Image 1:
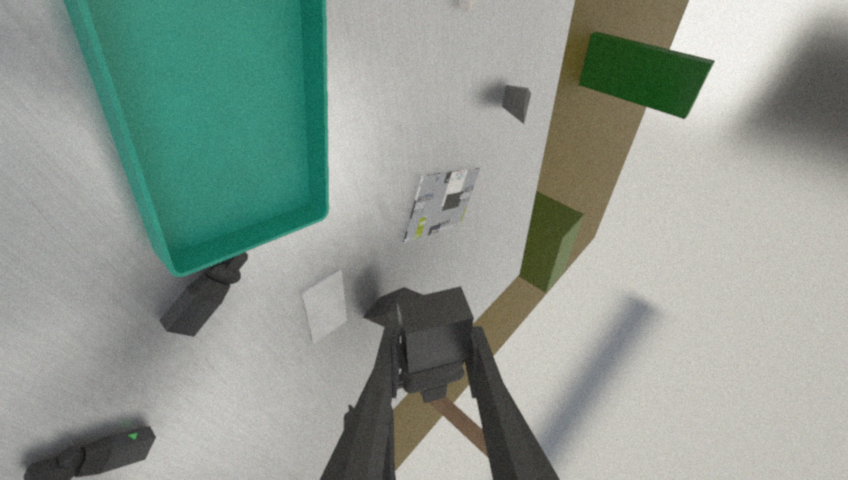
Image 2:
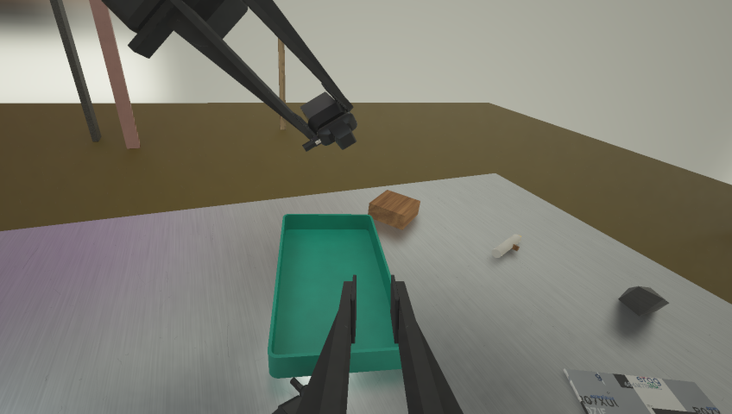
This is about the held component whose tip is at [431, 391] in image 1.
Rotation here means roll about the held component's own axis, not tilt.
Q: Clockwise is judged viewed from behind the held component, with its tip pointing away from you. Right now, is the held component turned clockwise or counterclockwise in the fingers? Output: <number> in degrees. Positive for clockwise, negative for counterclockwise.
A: -15
